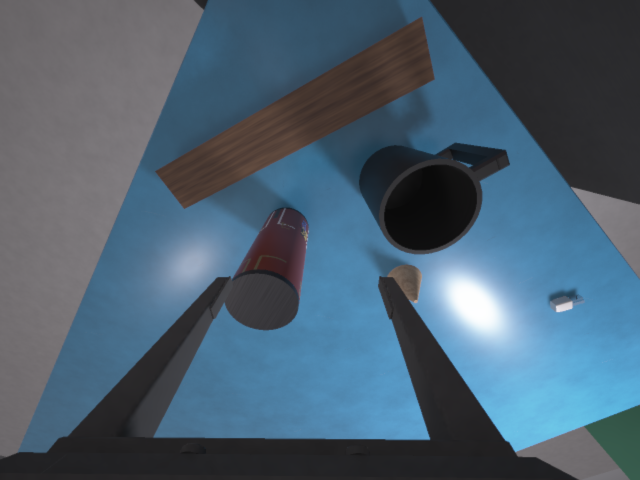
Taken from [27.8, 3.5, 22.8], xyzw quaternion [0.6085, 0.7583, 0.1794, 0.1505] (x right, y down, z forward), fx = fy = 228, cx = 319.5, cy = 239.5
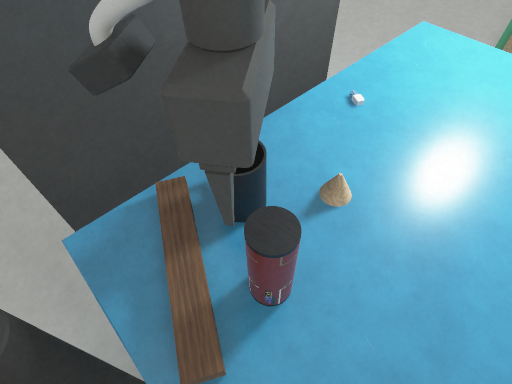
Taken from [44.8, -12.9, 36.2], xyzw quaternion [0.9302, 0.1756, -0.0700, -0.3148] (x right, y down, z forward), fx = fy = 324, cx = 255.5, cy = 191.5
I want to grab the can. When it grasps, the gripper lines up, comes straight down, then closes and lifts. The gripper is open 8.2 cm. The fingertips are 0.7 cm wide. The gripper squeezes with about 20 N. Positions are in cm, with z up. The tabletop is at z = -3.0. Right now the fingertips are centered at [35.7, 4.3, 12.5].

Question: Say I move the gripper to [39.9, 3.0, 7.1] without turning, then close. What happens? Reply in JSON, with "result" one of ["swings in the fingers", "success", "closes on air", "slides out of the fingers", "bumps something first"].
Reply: {"result": "success"}
